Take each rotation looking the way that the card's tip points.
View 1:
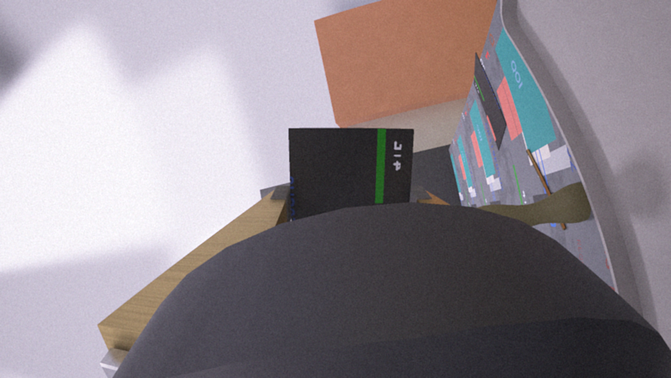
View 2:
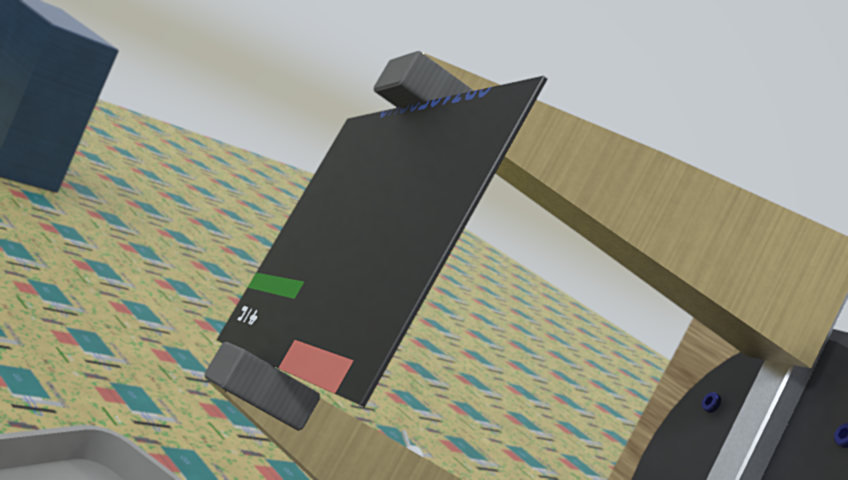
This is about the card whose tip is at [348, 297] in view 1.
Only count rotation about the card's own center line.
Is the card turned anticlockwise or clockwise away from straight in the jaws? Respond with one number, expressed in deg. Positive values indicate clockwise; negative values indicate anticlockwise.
0
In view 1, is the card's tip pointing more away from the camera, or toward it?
away
